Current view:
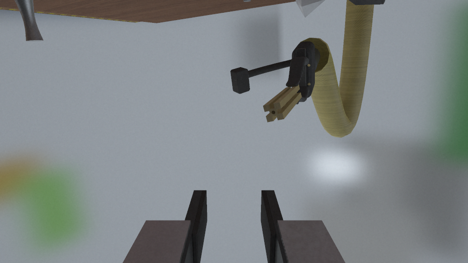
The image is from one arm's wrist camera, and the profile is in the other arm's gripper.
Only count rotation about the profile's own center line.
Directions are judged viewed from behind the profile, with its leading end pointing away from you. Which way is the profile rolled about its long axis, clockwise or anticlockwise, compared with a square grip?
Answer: Clockwise

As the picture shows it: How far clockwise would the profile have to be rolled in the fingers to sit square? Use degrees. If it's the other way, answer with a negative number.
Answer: +13

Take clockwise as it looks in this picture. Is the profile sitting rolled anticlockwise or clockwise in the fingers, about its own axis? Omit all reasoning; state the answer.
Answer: Anticlockwise

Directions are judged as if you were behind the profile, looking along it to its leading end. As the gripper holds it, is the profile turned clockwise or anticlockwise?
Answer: Clockwise
